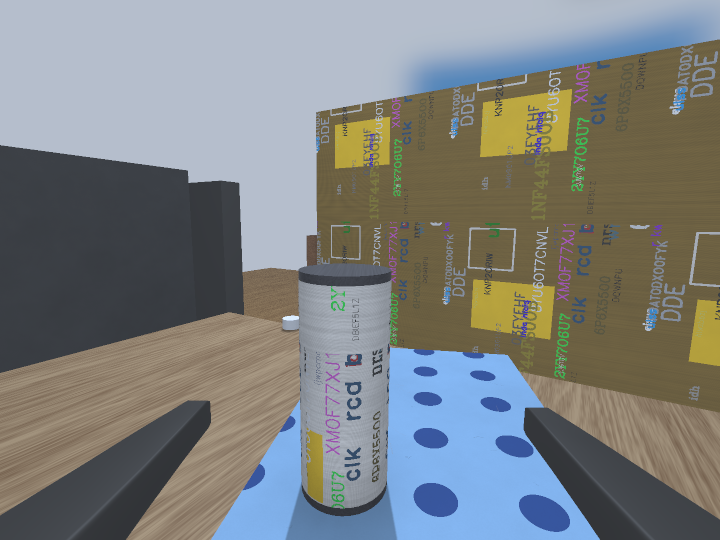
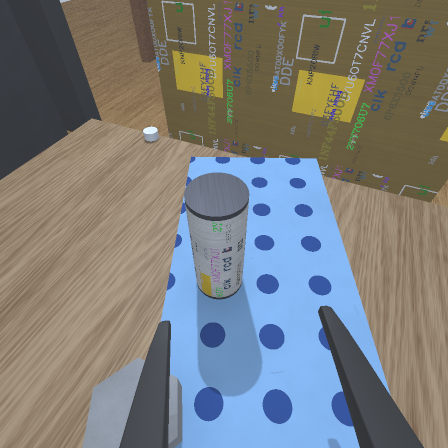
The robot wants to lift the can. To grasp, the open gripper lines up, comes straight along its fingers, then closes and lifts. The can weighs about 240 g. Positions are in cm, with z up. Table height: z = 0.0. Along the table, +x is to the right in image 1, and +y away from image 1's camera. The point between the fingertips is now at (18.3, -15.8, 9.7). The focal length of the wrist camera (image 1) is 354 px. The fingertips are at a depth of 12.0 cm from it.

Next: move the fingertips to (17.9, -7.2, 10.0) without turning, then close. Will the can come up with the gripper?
Yes

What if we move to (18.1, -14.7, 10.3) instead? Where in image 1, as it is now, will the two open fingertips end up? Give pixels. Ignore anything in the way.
(217, 379) and (505, 385)

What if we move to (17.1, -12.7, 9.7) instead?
(213, 372) and (461, 377)
